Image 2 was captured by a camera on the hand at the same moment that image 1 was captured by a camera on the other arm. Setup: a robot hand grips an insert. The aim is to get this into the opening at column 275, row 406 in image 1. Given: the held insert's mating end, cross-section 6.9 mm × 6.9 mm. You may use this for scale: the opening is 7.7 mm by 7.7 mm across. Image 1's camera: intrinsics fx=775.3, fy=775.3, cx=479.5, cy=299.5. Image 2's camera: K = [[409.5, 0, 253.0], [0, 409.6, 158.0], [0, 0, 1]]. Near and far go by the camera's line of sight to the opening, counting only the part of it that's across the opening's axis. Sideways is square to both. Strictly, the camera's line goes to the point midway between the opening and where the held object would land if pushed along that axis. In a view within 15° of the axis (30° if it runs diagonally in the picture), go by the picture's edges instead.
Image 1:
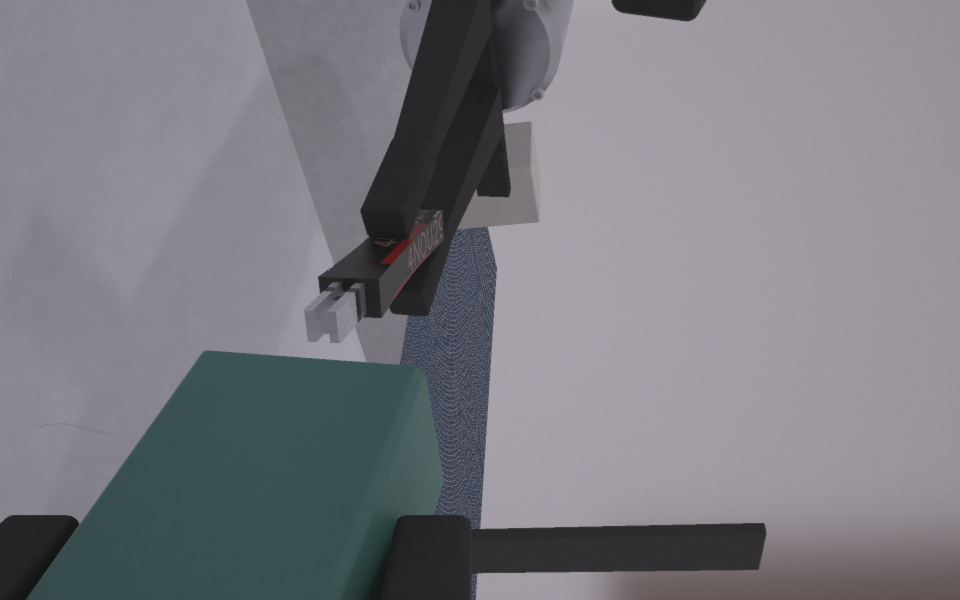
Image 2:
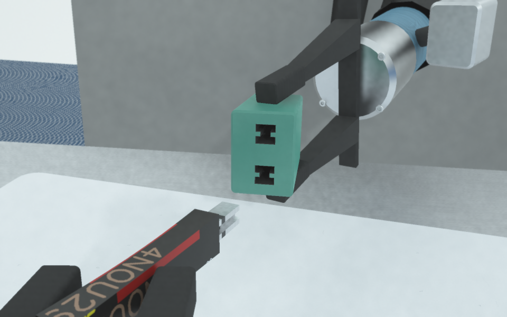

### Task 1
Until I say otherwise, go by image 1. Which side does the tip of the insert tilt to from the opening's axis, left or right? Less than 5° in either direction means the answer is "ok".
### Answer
left

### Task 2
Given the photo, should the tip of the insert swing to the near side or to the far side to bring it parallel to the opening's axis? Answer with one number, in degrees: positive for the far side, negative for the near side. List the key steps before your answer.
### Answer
Tip at (321, 327)
50 mm back along its center line: (395, 249)
If it were straight, that would be at (394, 197)
The difference has a component of 39.9 px to the far side
At about 3.2 px/mm, that's 39.9 / 3.2 = 12.5 mm
Its back end leans asin(12.5 / 50) = 14° that way, so its tip points to the near side
So: 14

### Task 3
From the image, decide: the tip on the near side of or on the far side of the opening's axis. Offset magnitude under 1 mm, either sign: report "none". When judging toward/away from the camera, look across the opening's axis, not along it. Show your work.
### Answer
Image 1: tip at (321, 327), opening at (275, 406)
Image 2: tip at (231, 211), opening at (264, 175)
Let g be the gap along the axis, d the offset away from image 1's camera, and s the offset to the right in image 1
s ≈ 0.3 mm
In image 1 it looks 17.4 mm out along the axis: 0.8 g - 0.61 d = 17.4
In image 2 it looks 16.5 mm out along the axis: 0.34 g + 0.76 d - 0.55 s = 16.5
Solving: g = 28.7 mm, d = 9.1 mm
So: far side

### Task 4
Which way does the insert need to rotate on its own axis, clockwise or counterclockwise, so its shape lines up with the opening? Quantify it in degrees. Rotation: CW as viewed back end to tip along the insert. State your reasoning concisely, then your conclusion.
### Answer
Across its tip, its midline runs from (305, 326) to (338, 328)
Matched to the opening, that would run from (305, 326) to (338, 328)
So it's rolled about 0°
So: 0°
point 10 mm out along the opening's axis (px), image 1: (298, 364)
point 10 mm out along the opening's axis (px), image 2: (261, 183)
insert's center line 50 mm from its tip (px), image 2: (134, 288)
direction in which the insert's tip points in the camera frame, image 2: [0.43, -0.27, 0.86]
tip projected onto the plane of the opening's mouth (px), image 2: (245, 184)
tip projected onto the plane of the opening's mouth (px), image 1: (260, 437)

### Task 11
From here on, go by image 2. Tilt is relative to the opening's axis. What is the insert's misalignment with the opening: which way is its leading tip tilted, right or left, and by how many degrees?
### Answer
Right, 15 degrees

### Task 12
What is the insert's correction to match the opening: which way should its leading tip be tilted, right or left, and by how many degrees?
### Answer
Left, 15 degrees

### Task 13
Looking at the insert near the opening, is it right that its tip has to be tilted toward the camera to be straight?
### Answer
No

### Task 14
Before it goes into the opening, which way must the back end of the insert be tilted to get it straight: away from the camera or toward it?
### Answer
The back end must be tilted 8° toward the camera.
